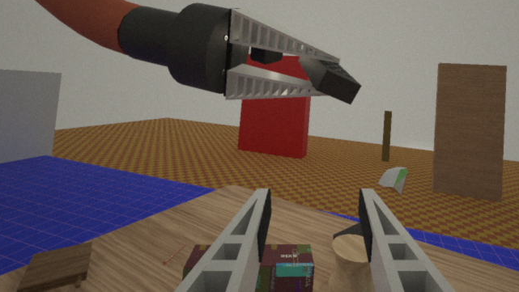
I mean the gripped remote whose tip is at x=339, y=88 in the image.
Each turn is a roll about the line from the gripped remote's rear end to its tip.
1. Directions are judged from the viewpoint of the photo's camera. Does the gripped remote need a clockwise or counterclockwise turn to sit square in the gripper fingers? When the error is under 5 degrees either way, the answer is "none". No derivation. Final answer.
counterclockwise
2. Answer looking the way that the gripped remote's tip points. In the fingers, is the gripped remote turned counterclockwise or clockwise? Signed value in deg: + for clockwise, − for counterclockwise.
-18.7
